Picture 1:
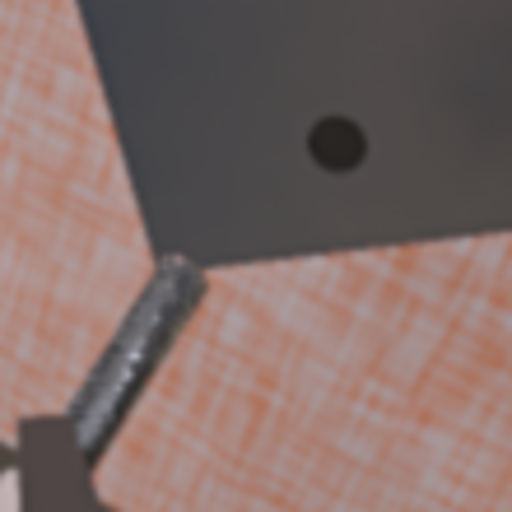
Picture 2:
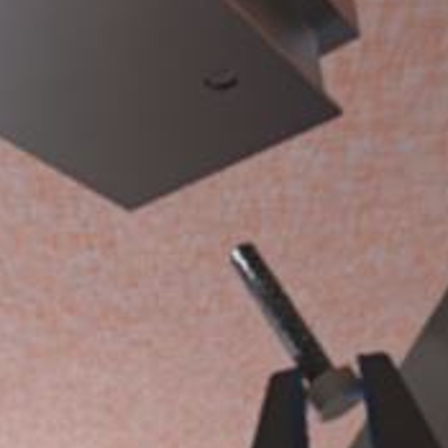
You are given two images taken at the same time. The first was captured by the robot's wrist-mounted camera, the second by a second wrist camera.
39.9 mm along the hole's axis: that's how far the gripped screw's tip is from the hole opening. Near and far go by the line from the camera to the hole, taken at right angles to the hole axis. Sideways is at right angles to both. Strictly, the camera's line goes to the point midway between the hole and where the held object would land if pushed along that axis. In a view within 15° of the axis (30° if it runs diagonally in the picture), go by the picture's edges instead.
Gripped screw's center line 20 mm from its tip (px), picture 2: [294, 334]
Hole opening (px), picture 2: [221, 79]
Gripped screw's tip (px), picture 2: [241, 251]
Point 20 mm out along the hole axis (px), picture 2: [231, 163]
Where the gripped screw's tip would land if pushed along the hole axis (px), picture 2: [220, 77]
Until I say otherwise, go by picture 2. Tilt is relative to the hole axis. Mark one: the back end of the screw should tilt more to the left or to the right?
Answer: left
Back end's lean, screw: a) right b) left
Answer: a
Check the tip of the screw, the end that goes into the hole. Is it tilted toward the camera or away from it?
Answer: Away from it
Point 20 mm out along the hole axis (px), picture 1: [262, 206]
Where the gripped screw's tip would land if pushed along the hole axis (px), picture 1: [344, 144]
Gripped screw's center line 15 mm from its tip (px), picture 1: [116, 383]
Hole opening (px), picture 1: [337, 144]
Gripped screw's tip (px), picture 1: [184, 276]
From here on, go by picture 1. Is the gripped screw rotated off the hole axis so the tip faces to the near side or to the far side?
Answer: Near side
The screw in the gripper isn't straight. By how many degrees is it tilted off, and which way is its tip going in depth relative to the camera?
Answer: 18°, tip toward the camera
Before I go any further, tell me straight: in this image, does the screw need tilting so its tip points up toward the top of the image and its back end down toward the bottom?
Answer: No
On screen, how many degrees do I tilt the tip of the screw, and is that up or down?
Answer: 15°, down
